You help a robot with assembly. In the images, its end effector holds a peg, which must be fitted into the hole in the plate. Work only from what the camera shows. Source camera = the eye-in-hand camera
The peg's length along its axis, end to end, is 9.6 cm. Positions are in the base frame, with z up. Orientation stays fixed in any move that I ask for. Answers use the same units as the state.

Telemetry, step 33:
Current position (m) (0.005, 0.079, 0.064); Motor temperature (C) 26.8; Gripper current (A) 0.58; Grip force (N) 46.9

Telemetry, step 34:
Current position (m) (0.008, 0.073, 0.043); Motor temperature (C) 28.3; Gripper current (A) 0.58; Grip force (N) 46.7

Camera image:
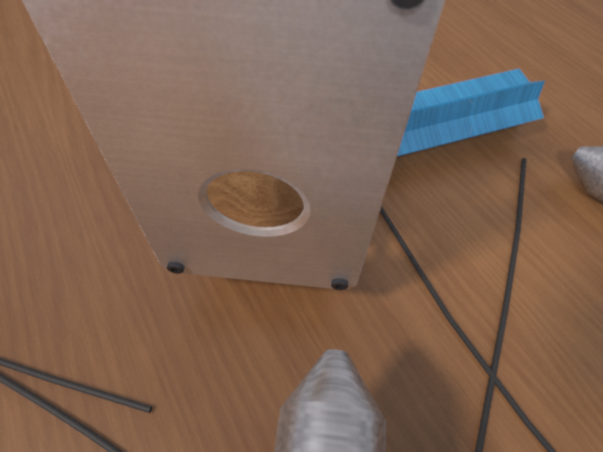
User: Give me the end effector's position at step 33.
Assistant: (0.005, 0.079, 0.064)
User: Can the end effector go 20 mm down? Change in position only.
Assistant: (0.000, 0.000, -0.020)
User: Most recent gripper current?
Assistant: 0.58 A
